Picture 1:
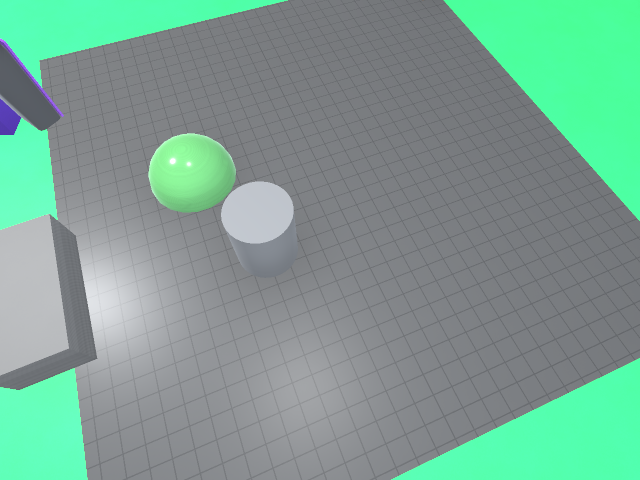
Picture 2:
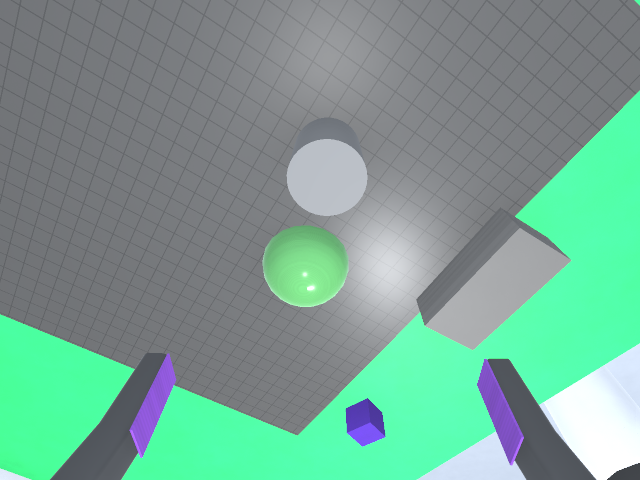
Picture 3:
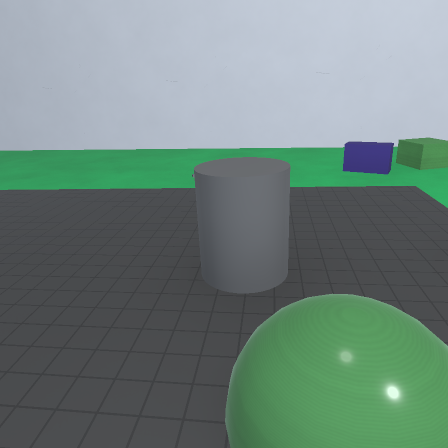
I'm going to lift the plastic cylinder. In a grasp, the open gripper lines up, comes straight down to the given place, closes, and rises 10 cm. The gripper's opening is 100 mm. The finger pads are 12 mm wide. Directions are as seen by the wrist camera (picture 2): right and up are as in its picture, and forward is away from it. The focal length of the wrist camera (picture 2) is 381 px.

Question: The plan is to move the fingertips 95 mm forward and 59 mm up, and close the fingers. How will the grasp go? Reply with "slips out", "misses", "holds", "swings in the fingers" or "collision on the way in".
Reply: slips out

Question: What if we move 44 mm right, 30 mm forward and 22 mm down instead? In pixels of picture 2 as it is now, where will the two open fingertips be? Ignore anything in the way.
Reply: (309, 397) and (558, 402)

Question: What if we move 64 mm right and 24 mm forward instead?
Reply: (359, 346) and (618, 350)
